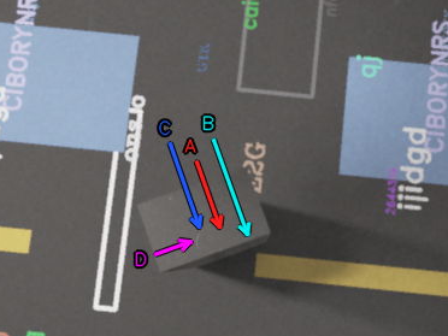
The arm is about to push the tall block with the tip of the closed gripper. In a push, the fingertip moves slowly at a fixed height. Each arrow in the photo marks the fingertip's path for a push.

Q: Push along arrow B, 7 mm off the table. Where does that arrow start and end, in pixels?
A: From [213, 139] to [247, 234]

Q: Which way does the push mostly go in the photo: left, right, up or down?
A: down

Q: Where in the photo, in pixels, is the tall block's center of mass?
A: [215, 227]

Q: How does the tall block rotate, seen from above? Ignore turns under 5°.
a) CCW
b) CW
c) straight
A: b
